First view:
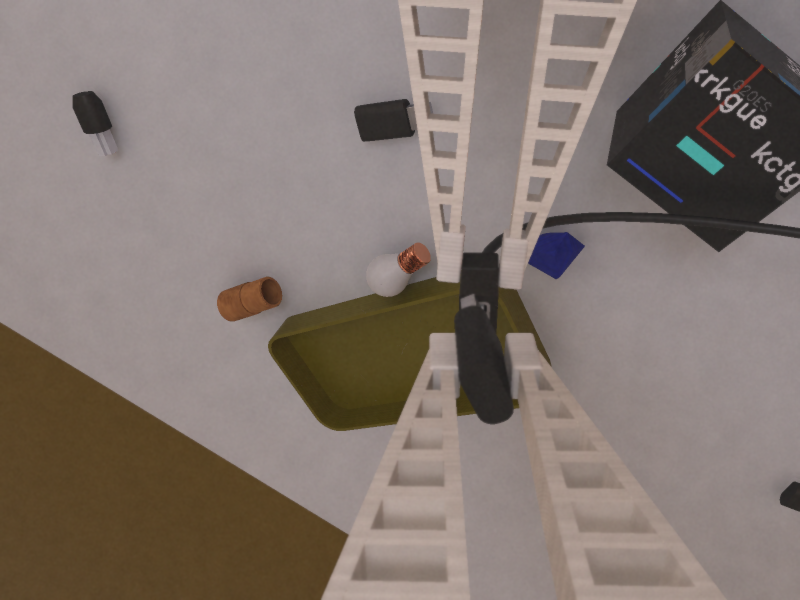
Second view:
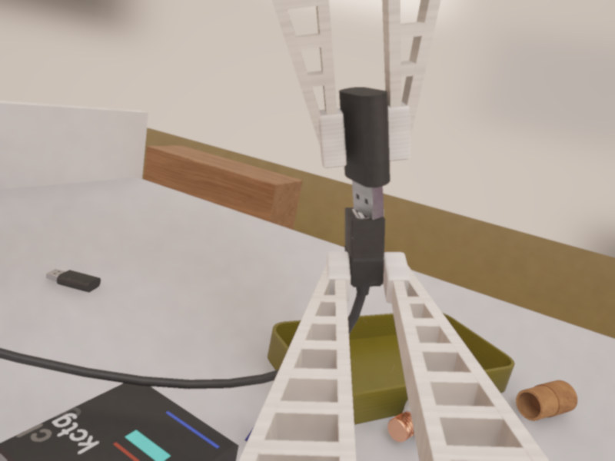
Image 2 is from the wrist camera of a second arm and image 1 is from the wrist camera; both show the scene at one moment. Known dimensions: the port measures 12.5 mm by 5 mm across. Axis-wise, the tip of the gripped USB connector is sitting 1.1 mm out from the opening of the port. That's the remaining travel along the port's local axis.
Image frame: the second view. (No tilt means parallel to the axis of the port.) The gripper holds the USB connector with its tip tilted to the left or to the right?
The tip is tilted to the right.
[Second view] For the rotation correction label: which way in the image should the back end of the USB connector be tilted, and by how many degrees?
Right, 4°
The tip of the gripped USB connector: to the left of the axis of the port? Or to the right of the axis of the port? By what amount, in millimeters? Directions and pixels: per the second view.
right, 1.5 mm
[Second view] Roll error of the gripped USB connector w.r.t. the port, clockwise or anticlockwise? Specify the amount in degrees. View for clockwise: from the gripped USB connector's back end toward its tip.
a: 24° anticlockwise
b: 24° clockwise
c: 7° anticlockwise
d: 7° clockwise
a
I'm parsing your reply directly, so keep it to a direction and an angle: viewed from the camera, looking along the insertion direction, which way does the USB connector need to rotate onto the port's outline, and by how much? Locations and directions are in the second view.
clockwise 24°
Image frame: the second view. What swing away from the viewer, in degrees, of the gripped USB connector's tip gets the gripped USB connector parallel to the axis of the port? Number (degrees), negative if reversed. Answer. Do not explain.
-10
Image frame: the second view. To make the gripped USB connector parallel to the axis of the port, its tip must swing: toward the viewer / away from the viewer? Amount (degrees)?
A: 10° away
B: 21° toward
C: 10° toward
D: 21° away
C
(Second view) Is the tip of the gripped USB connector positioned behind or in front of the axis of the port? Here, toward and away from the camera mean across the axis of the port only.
in front
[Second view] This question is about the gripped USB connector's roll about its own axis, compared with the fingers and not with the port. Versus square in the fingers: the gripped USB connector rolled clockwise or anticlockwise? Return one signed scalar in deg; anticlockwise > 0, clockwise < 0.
+25
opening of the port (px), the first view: (477, 320)
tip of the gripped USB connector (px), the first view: (475, 312)
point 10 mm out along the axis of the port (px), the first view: (477, 342)
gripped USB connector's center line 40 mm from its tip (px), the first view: (486, 394)
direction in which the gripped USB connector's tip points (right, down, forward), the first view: [0.04, -0.48, 0.88]
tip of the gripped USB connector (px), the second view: (368, 212)
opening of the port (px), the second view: (364, 213)
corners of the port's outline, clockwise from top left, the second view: (354, 209), (368, 209), (374, 217), (359, 217)
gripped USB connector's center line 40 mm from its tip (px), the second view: (362, 91)
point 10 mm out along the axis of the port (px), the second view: (364, 184)
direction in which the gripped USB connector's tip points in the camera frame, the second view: [0.10, 0.90, 0.43]
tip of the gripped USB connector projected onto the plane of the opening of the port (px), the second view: (368, 216)
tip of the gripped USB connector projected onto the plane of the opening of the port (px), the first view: (475, 310)
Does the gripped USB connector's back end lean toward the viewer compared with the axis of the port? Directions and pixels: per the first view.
yes
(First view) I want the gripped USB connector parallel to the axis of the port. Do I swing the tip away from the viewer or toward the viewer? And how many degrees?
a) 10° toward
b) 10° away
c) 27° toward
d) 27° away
a
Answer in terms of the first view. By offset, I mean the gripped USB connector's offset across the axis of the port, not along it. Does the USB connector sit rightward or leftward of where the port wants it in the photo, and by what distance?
Leftward, 0.9 mm
